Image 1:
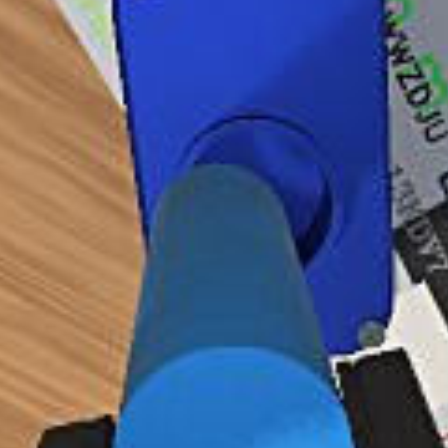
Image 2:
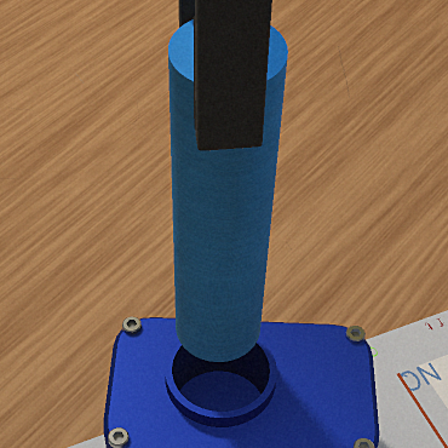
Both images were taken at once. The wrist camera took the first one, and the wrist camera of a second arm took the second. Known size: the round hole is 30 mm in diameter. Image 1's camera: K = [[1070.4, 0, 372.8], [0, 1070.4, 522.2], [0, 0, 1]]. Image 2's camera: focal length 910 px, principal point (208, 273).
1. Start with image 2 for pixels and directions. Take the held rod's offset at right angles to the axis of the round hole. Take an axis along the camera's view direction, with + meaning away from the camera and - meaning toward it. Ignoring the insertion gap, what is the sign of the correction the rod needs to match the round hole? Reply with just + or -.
-

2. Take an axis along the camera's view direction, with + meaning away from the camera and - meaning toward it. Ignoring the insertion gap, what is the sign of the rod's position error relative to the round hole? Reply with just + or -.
+
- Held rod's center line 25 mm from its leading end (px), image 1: (222, 267)

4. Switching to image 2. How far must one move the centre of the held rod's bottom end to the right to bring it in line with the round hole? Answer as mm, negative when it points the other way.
1.3

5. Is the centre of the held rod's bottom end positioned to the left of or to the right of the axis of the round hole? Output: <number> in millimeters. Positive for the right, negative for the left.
-1.3
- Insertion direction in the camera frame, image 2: [-0.01, 0.63, 0.77]
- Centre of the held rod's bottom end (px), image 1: (220, 233)
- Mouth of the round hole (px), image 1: (257, 209)
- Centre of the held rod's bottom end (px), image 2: (218, 326)
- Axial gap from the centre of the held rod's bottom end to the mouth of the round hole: 11.9 mm
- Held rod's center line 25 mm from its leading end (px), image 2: (219, 275)
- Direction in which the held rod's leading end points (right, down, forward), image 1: [-0.14, -0.47, 0.87]
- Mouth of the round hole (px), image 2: (220, 369)
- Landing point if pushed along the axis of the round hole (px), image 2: (217, 348)

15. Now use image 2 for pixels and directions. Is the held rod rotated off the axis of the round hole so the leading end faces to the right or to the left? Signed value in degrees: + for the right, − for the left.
0
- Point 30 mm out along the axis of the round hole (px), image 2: (223, 310)
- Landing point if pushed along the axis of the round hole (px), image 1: (220, 218)

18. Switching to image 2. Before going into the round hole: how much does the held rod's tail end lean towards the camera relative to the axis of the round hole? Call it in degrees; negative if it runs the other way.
1

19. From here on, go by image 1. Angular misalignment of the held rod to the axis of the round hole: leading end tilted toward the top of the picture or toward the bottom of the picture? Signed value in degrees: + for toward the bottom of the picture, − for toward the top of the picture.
0
